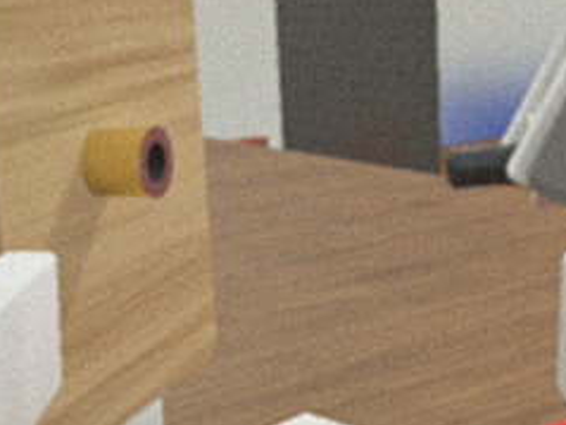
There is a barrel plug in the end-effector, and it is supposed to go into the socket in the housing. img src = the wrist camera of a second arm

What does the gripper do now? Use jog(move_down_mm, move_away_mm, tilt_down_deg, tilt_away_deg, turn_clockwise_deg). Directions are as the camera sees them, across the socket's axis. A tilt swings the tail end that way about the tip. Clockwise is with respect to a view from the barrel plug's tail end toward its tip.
jog(-0.5, 0.8, 7, -11, 0)
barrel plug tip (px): [446, 170]
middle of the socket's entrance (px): [156, 162]
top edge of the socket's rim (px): [156, 141]
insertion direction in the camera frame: [-0.94, -0.04, 0.34]
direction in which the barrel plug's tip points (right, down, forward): [-0.98, 0.09, 0.18]
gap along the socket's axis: 43 mm
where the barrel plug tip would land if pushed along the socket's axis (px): [154, 166]
